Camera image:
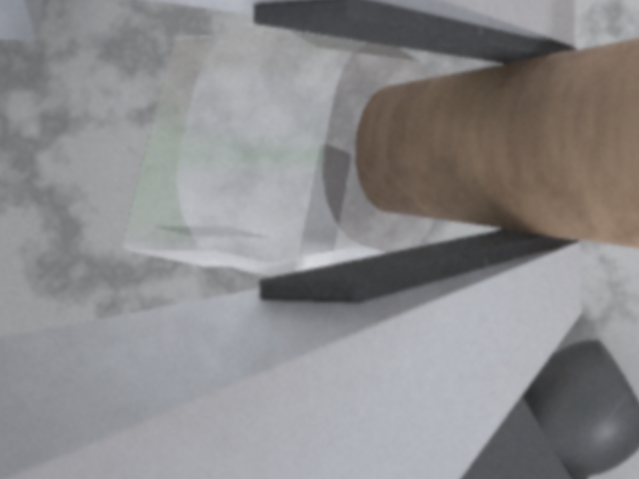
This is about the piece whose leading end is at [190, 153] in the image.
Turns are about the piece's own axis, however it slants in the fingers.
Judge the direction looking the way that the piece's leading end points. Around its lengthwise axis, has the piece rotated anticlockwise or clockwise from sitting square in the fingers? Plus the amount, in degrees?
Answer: 17 deg clockwise
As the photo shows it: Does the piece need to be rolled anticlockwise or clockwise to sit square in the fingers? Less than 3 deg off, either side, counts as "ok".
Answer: anticlockwise
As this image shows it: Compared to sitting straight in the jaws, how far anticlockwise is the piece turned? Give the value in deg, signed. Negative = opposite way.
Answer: -17
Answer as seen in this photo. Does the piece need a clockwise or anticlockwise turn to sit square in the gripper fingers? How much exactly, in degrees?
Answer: 17 deg anticlockwise
